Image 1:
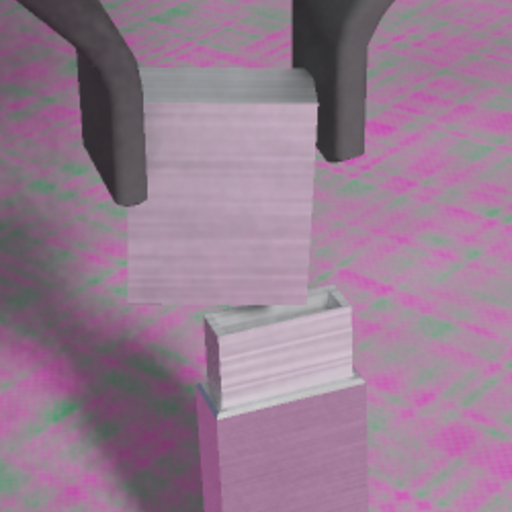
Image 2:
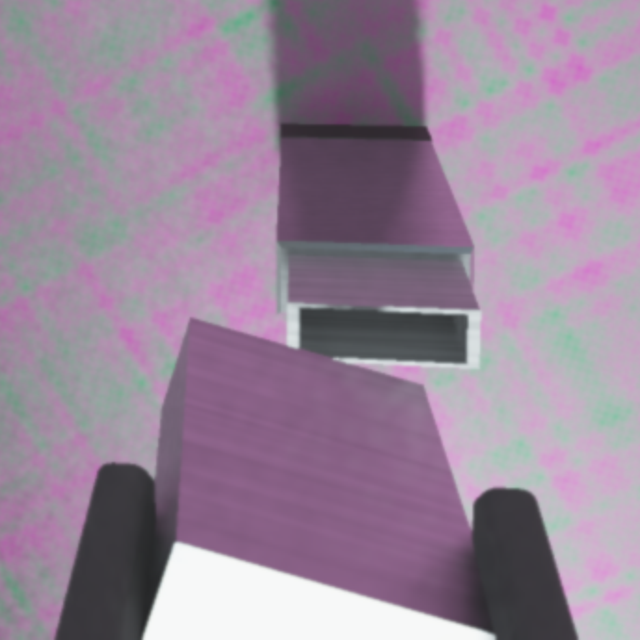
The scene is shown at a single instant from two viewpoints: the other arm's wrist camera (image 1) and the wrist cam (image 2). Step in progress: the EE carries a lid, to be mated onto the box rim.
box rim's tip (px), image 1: [277, 310]
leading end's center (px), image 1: [216, 285]
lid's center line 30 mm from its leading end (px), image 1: [221, 89]
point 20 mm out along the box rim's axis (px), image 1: [271, 186]
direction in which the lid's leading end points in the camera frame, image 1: [-0.03, 0.87, 0.49]
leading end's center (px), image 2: [290, 394]
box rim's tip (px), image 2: [382, 335]
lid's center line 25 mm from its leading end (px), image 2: [312, 590]
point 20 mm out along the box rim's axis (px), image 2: [401, 451]
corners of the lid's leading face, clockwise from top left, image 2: [190, 315], [422, 382], [389, 471], [161, 405]
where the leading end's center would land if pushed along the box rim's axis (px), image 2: [291, 353]
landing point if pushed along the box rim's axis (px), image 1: [219, 334]
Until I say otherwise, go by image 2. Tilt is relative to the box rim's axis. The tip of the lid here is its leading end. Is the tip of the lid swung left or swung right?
It's swung left.
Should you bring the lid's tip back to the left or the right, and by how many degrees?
The right, 3.9°
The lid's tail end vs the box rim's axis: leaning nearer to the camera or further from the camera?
further
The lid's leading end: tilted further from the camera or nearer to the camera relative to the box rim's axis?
nearer
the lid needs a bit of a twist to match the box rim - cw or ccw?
ccw
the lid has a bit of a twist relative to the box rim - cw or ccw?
cw
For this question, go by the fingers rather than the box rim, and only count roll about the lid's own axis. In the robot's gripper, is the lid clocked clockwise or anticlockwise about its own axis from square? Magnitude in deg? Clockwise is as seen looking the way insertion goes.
clockwise, 17.3 degrees
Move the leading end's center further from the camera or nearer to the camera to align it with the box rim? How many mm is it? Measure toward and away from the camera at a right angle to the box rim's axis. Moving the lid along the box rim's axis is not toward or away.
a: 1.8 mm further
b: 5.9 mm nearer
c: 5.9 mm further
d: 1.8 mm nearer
d
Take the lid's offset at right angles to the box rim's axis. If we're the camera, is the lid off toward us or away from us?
away from us
